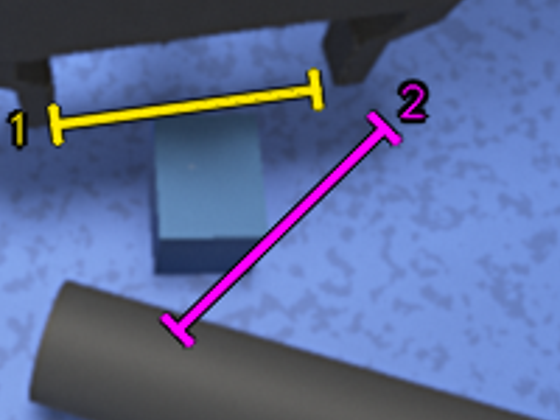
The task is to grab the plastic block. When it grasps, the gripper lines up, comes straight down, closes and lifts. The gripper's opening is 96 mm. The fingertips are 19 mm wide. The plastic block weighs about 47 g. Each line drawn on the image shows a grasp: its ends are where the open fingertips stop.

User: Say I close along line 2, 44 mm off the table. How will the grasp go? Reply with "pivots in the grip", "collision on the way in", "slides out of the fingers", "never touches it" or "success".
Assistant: never touches it
